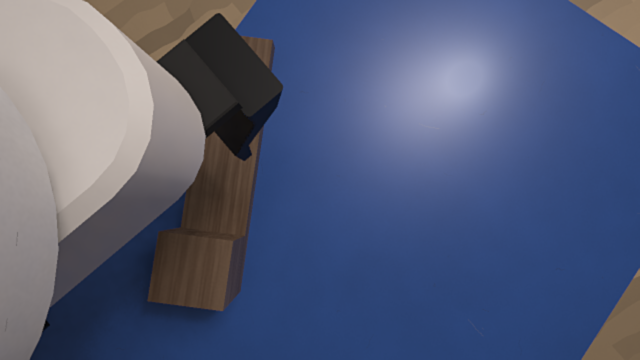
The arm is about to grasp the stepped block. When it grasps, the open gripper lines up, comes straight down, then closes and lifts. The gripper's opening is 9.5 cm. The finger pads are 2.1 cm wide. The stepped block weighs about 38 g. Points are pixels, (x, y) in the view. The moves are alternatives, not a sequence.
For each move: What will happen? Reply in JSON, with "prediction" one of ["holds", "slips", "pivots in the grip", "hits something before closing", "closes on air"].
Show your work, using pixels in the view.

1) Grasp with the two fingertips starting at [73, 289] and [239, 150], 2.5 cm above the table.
Way in: clear.
The fingers overlap it by 1.1 cm from their tips.
They meet a corner or a slope.
That's too steep for friction to hold.
Answer: {"prediction": "slips"}

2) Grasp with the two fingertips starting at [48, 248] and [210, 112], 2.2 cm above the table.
Way in: clear.
Between the pads: nothing. They close 1.3 cm short of it.
Answer: {"prediction": "closes on air"}
